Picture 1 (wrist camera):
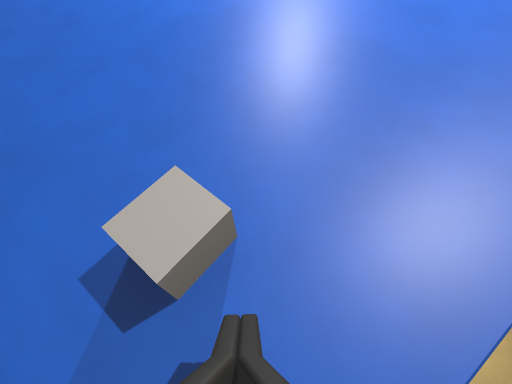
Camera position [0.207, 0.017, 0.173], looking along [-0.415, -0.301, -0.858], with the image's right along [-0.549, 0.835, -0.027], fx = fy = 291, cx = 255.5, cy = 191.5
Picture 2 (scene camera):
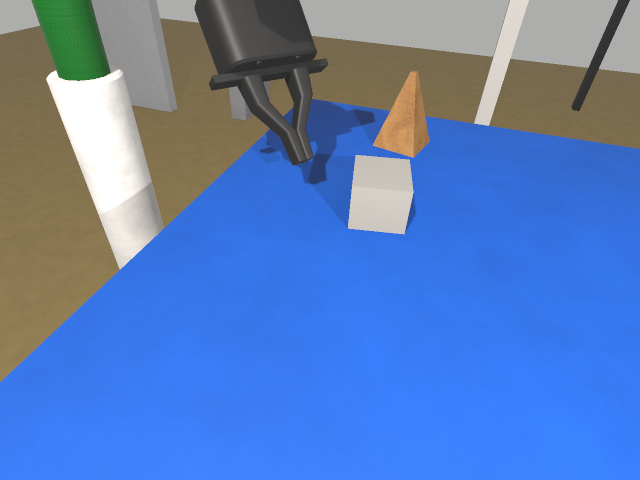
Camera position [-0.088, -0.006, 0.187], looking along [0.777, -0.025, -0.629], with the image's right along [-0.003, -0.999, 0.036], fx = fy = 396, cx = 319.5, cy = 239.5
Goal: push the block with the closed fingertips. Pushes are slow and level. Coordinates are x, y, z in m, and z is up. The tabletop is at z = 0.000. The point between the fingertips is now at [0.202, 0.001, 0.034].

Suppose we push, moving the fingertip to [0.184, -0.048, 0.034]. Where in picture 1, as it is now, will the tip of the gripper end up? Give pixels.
[182, 240]

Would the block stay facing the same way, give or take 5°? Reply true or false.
true

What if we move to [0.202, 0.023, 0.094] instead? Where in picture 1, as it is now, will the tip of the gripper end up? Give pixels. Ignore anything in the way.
[298, 358]

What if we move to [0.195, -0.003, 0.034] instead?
[242, 309]
